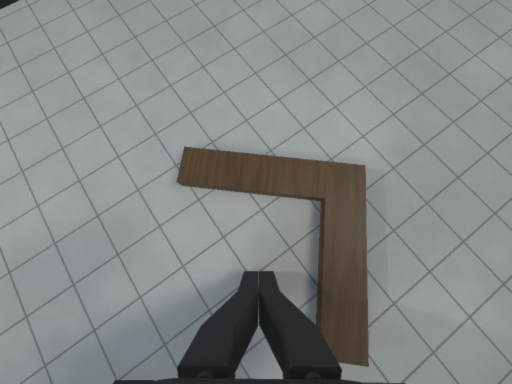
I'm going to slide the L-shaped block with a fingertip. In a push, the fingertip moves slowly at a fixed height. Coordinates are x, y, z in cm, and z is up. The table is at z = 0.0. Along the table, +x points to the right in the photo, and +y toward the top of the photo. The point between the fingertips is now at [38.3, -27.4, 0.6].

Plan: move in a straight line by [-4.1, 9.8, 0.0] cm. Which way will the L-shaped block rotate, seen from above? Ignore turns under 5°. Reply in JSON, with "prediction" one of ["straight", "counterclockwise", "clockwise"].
{"prediction": "clockwise"}
